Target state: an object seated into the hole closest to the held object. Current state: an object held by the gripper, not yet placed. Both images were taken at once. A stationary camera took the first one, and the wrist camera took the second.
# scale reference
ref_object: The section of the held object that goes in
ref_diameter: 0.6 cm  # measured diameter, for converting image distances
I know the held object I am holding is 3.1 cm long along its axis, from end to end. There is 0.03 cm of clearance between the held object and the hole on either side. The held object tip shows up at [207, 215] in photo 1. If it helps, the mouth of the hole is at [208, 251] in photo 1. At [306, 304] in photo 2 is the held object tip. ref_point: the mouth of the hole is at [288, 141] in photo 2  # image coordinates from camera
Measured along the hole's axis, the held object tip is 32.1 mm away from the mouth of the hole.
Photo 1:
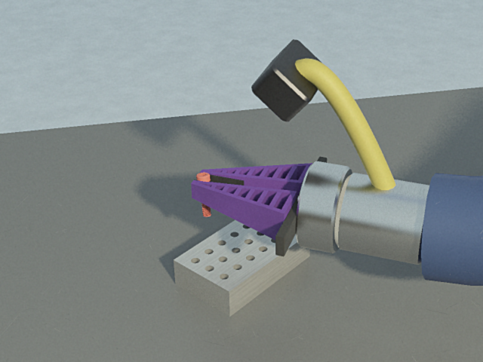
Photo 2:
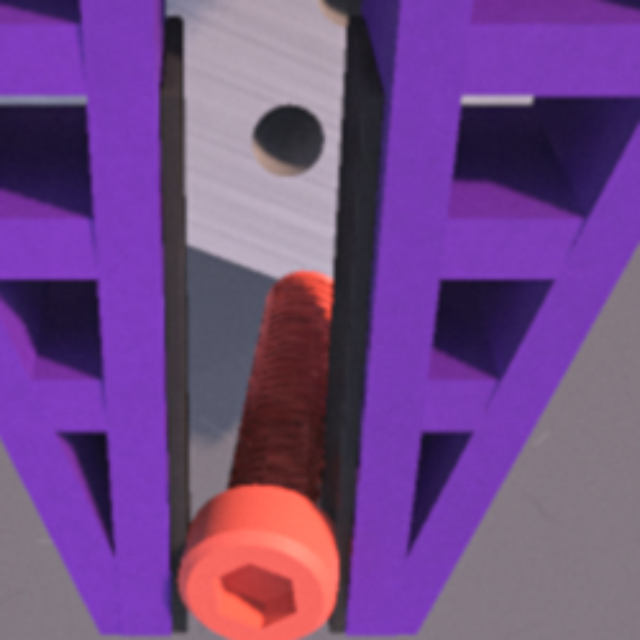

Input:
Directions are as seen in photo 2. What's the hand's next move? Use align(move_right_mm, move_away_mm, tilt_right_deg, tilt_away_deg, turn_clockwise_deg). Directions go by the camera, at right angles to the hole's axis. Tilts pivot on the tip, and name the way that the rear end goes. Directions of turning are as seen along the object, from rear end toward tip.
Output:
align(-0.1, 0.0, 9, -6, 0)
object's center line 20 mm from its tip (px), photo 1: [204, 188]
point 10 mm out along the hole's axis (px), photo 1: [208, 240]
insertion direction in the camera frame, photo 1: [0.02, 0.85, 0.53]
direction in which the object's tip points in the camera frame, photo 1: [0.08, 0.93, 0.37]
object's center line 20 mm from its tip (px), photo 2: [275, 479]
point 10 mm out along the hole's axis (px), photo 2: [292, 184]
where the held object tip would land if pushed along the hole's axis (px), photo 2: [289, 141]
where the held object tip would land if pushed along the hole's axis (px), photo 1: [208, 251]
